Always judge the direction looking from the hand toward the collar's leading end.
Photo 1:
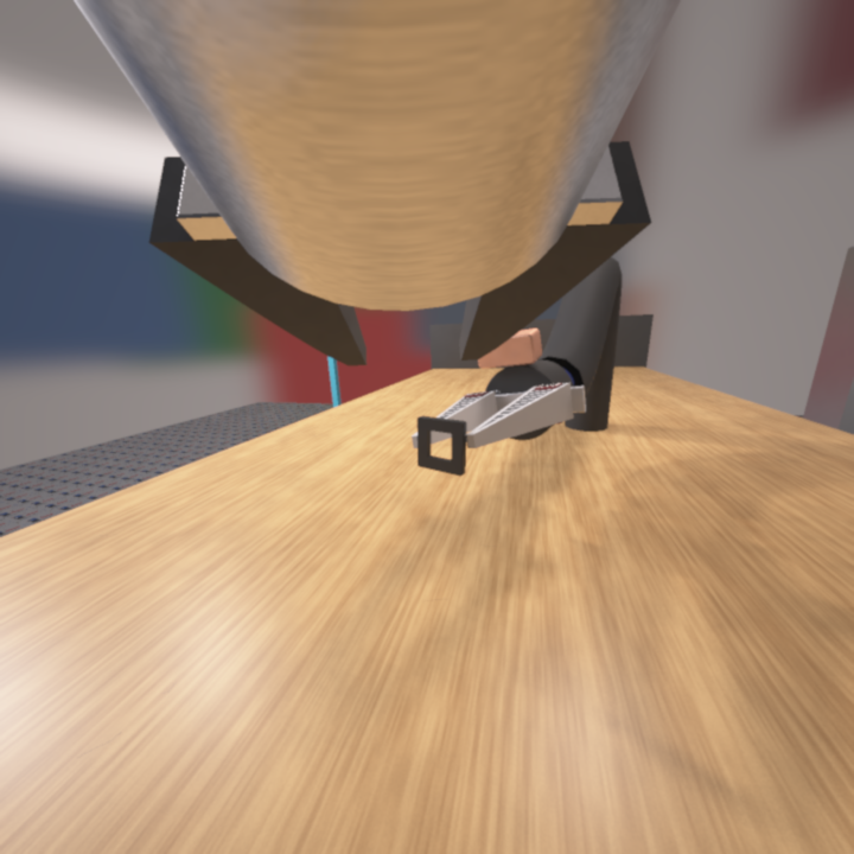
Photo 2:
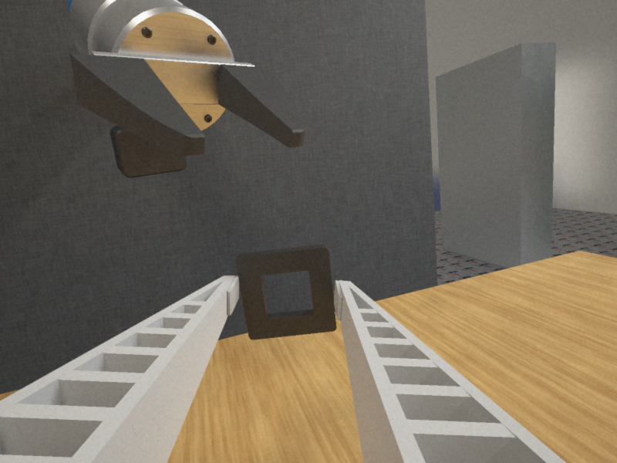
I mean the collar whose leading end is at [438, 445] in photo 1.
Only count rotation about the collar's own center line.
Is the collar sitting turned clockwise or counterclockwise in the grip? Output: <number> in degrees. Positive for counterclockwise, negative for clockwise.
9.4
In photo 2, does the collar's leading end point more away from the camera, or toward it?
away
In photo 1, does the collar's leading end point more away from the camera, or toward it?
toward
